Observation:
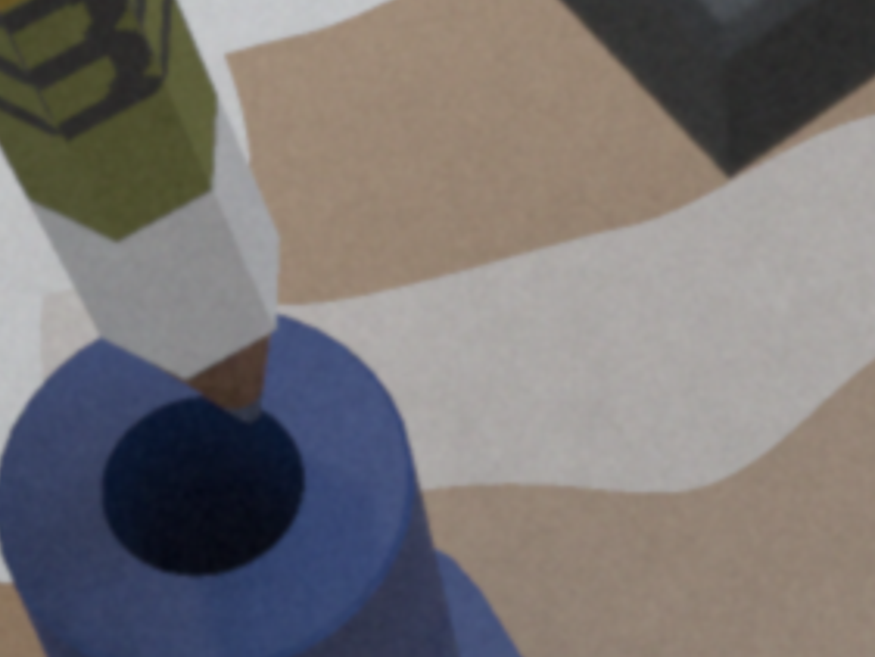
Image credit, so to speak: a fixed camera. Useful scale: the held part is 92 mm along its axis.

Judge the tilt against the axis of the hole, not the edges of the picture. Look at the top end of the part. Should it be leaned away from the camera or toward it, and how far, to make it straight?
Away from the camera, 2 degrees
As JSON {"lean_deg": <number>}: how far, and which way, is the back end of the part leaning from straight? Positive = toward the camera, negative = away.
{"lean_deg": 2}
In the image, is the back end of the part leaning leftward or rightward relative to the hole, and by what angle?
Leftward, 4°
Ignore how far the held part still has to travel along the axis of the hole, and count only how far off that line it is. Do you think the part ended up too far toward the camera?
No
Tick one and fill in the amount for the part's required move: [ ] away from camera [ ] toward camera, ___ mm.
Toward camera, 2.8 mm
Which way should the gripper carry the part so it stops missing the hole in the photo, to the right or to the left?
It should carry it to the left.
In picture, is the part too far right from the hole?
Yes
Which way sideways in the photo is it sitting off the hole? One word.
right
